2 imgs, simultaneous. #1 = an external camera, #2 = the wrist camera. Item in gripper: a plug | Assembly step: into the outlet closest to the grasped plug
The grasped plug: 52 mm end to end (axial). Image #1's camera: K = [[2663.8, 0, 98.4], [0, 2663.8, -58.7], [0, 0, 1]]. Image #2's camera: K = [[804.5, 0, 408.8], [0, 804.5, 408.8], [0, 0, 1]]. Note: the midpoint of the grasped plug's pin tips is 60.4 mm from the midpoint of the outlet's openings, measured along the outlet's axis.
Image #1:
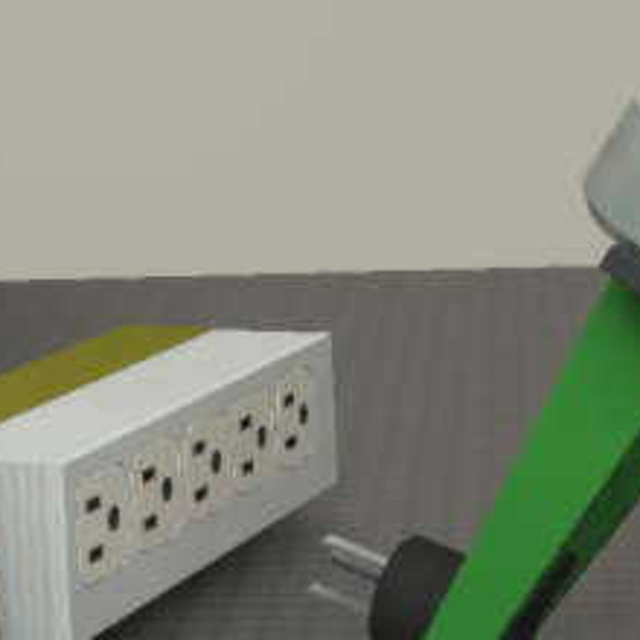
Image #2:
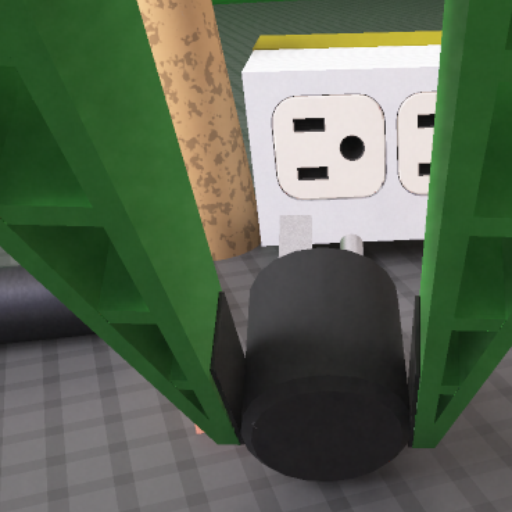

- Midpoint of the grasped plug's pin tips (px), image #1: (324, 559)
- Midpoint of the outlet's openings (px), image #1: (103, 524)
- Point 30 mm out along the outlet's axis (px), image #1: (212, 531)
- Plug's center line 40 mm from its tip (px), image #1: (476, 624)
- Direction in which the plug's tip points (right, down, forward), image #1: [-0.87, -0.29, 0.41]
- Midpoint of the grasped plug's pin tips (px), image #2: (322, 242)
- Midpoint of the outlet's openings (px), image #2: (330, 149)
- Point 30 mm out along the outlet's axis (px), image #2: (330, 180)
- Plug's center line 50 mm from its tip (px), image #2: (327, 431)
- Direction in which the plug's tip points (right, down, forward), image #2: [-0.08, -0.77, 0.64]
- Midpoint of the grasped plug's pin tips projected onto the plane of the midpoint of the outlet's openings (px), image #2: (324, 165)
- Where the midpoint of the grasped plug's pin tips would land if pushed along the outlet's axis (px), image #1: (101, 542)
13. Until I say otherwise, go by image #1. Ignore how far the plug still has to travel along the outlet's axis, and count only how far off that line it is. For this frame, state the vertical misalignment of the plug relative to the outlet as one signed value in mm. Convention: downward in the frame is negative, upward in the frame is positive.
-4.6 mm
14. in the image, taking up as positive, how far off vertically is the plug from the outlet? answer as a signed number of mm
-4.6 mm
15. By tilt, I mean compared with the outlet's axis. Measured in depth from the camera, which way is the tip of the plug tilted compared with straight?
Toward the camera
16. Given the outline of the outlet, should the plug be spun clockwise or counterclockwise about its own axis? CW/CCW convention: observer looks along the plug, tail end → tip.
Counterclockwise
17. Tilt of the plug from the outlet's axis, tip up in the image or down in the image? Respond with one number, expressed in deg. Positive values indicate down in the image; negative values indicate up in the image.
-18
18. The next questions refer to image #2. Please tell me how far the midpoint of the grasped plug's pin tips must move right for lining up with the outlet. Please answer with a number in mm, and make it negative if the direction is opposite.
1.9
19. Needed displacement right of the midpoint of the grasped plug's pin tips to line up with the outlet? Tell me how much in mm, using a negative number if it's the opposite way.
1.9
